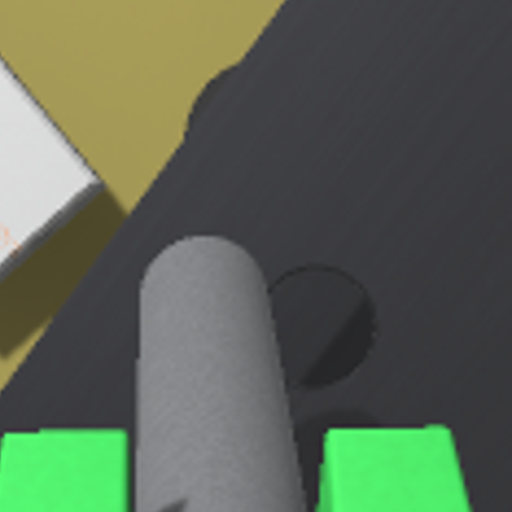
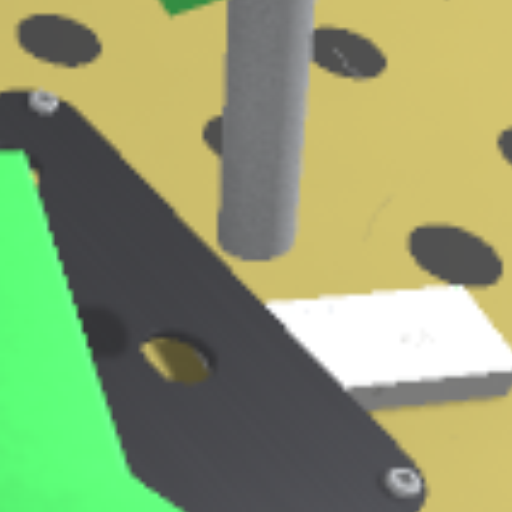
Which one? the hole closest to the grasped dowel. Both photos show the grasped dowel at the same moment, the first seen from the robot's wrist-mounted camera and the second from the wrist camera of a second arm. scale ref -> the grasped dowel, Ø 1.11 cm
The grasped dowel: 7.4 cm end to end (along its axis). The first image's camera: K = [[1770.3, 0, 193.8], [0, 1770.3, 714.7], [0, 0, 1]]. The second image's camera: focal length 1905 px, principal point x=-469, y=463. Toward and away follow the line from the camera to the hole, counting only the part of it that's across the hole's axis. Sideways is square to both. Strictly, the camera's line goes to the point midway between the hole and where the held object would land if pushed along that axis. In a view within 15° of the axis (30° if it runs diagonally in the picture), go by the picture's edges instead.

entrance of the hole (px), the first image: x=315, y=329
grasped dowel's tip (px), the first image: x=203, y=299

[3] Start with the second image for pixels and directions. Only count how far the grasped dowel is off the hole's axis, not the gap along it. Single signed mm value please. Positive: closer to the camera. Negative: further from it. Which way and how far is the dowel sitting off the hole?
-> -9.6
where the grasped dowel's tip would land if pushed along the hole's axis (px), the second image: x=211, y=325

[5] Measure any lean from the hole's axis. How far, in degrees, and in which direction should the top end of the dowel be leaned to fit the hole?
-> 17° to the right

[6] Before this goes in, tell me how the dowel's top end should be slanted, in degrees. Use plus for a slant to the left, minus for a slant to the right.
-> -17°
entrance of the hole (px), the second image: x=179, y=354
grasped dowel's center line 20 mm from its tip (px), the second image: x=263, y=130

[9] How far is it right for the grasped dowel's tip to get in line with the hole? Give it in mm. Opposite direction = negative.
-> -2.3

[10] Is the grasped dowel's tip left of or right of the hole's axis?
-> right
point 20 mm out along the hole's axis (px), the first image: x=313, y=332
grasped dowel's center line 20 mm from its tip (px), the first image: x=209, y=378
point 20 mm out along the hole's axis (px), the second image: x=226, y=260
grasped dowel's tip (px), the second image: x=256, y=237
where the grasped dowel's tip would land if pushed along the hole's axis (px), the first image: x=217, y=300
